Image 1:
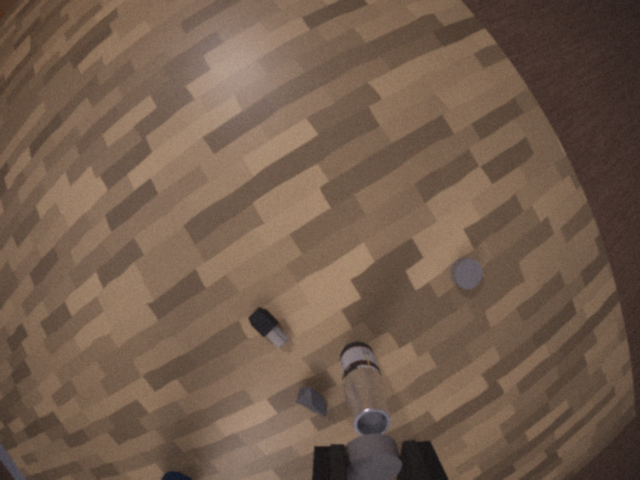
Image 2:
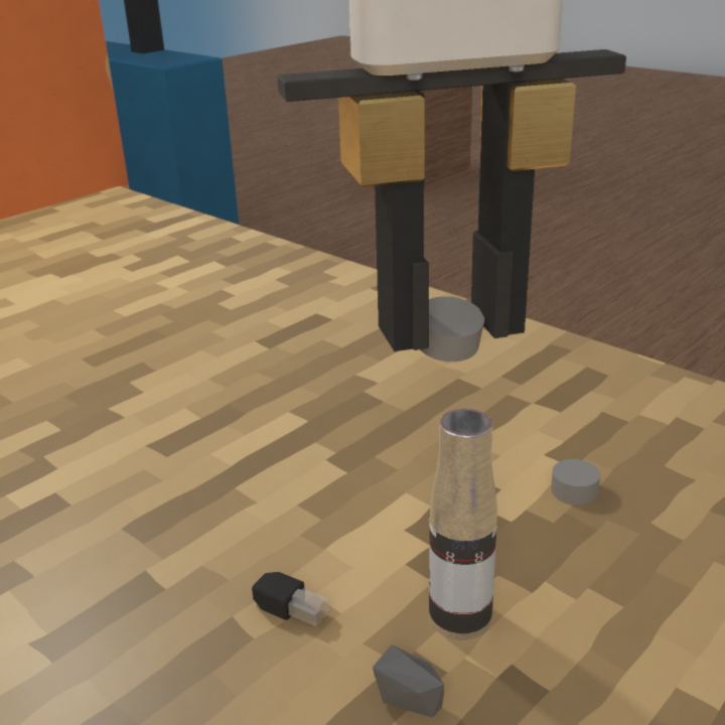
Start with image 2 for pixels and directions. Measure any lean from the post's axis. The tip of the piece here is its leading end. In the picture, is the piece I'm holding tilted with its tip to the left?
Yes
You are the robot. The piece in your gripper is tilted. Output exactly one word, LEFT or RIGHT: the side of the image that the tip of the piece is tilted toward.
LEFT
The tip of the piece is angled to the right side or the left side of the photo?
It is angled to the left side.
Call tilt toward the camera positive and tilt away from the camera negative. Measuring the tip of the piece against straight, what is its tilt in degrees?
-11°
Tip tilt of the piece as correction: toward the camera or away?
As correction, the tip should be tilted 11° toward the camera.
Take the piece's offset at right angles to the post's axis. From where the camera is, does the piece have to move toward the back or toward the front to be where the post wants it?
front
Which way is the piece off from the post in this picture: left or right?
left
